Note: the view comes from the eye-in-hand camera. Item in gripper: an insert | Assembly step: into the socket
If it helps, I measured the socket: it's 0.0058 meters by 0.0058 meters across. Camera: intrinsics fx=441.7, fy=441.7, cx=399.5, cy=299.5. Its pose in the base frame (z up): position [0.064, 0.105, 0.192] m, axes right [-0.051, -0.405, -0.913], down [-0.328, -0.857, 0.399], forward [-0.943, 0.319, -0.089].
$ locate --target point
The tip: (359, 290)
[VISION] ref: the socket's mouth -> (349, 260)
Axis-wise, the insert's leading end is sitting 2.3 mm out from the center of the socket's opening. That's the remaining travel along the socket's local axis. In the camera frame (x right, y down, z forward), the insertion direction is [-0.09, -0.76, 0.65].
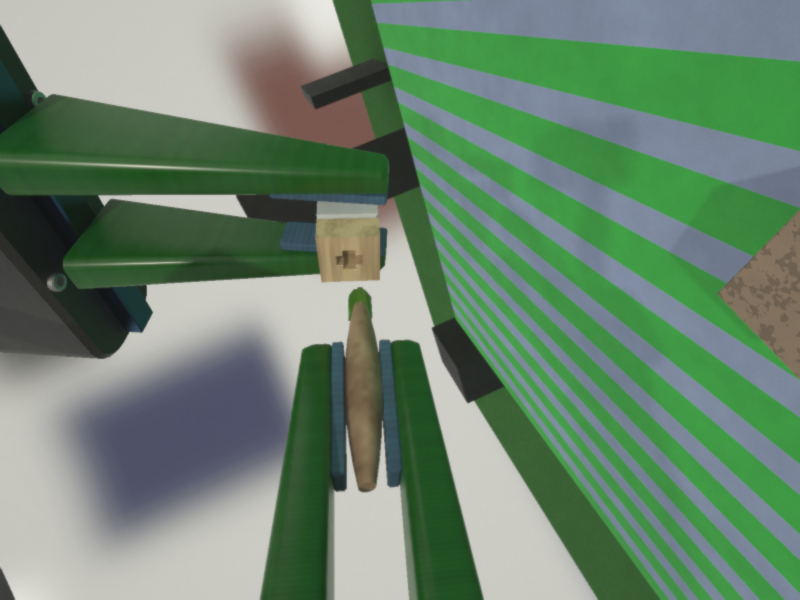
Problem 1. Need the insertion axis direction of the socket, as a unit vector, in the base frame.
[-0.36, 0.89, -0.28]
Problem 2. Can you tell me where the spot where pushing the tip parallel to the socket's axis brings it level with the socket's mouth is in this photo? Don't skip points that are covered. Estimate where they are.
(358, 283)
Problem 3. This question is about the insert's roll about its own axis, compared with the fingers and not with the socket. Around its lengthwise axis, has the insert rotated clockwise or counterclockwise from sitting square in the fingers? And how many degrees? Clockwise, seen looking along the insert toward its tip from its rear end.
clockwise, 10 degrees
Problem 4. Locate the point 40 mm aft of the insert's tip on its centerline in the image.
(366, 463)
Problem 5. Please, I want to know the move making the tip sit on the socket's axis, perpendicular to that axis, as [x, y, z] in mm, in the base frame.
[7.2, 2.9, 0.0]
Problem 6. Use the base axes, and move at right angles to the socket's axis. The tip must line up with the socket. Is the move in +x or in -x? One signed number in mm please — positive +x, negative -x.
7.2
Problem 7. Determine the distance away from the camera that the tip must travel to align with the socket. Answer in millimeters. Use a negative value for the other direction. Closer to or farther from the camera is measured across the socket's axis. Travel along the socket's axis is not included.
-7.5
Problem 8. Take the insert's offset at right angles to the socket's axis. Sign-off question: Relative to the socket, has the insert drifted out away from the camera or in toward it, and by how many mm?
Out away from the camera, 7.5 mm
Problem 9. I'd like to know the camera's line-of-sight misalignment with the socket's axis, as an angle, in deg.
44 degrees
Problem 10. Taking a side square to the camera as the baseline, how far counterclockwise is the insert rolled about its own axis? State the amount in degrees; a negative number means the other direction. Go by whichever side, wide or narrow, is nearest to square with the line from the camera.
-10
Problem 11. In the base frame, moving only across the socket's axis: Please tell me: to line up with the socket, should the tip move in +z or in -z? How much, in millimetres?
0.0 mm
